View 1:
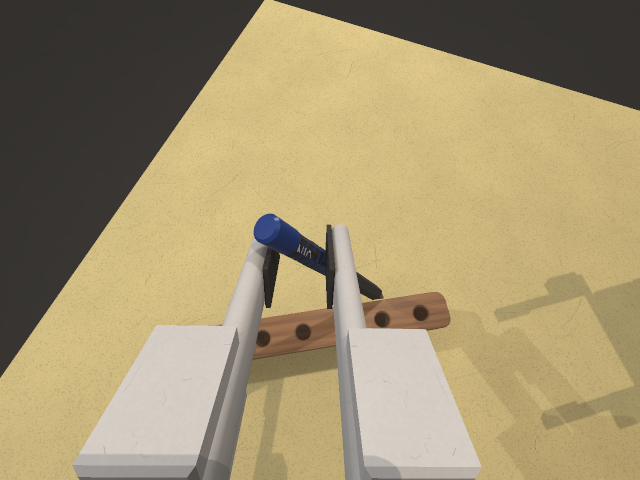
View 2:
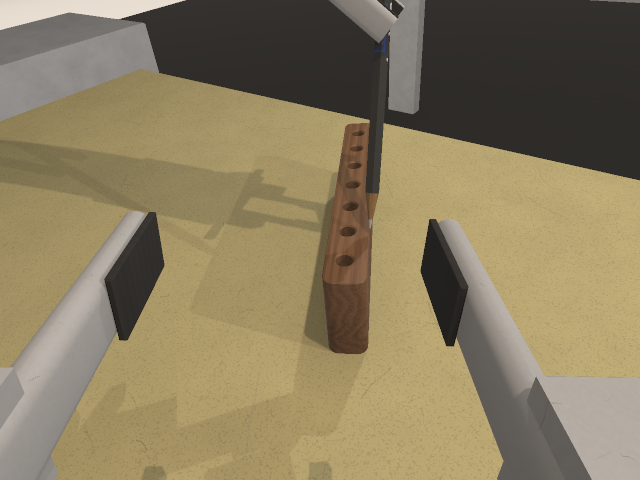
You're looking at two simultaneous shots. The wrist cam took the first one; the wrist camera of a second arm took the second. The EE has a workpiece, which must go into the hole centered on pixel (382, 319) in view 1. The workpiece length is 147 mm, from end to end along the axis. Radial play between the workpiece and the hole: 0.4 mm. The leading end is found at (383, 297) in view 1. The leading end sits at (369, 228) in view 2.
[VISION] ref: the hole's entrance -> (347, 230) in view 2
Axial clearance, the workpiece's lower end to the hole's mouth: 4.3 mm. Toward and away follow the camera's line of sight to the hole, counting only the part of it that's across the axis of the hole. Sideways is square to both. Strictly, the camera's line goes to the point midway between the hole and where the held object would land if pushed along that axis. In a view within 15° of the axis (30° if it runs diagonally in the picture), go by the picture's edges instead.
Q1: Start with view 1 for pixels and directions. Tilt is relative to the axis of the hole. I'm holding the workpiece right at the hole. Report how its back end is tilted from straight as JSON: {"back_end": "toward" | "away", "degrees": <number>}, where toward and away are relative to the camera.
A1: {"back_end": "toward", "degrees": 23.7}

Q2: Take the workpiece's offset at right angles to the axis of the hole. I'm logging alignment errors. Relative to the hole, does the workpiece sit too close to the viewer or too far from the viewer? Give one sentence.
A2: It sits too far from the viewer.
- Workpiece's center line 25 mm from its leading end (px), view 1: (373, 292)
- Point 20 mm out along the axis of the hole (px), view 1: (389, 316)
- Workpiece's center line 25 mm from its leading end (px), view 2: (372, 188)
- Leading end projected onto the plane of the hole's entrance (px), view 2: (369, 233)
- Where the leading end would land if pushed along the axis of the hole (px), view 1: (381, 298)

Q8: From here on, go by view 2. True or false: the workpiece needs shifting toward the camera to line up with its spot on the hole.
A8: False
